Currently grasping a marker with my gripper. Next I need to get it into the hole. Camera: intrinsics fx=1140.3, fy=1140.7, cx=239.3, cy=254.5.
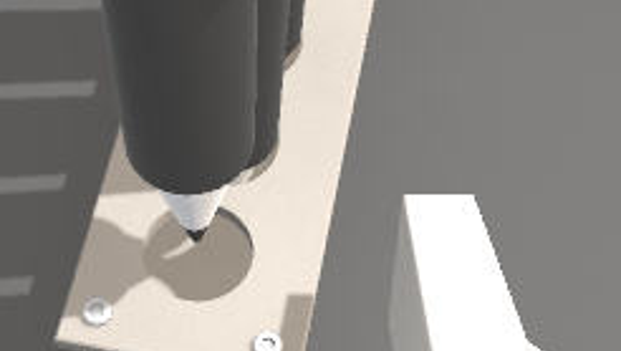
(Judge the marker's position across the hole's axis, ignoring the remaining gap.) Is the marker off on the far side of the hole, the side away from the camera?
No
